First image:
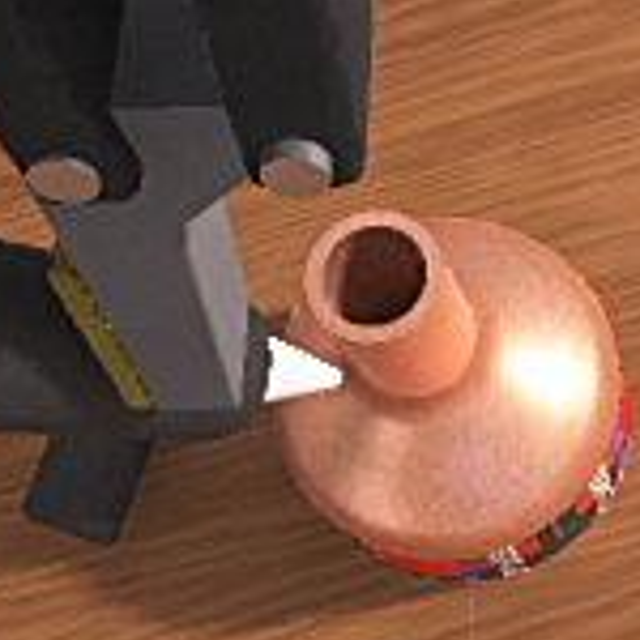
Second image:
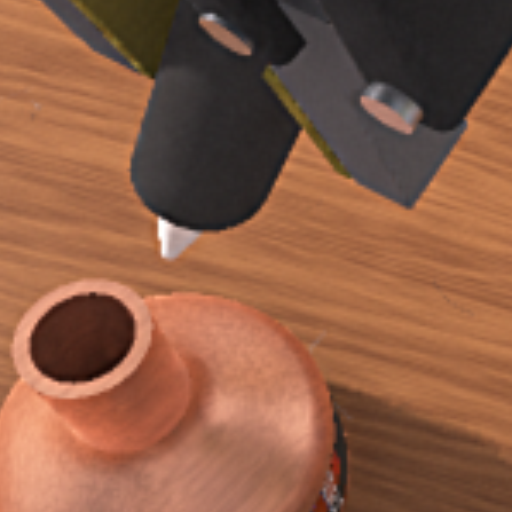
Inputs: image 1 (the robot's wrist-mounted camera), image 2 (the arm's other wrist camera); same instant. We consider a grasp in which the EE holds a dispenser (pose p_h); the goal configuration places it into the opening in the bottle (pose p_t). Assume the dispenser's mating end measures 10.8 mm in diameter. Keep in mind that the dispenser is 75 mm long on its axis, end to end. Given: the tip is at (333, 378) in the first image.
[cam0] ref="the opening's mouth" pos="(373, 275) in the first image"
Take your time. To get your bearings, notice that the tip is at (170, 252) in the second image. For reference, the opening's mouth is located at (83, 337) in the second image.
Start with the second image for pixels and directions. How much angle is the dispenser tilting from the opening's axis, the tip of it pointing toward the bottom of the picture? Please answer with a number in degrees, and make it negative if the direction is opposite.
+2

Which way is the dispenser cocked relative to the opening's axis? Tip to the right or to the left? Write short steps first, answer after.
Tip at (170, 252)
50 mm back along its center line: (245, 66)
If it were straight, that would be at (56, 43)
The difference has a component of 177.4 px to the right
At about 9.56 px/mm, that's 177.4 / 9.56 = 18.6 mm
Its top leans asin(18.6 / 50) = 22° that way, so its tip points to the left
Final answer: Left

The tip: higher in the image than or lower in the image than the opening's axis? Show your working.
Tip at (170, 252), opening at (83, 337)
Gap along the axis ≈ 5.0 mm
Pushed straight in, it lands at (178, 268)
Its miss has a component of 77.0 px toward the top of the picture
Scale that way ≈ 6.56 px/mm
Offset = 77.0 / 6.56 = 11.7 mm
Final answer: Higher

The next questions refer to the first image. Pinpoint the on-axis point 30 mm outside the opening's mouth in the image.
(308, 174)

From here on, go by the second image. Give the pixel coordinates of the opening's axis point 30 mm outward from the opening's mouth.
(6, 239)

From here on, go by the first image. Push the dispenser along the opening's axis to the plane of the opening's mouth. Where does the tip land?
(343, 390)

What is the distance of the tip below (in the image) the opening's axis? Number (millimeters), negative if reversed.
+15.1

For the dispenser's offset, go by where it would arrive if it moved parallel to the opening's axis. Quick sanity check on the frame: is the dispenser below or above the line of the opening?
Below
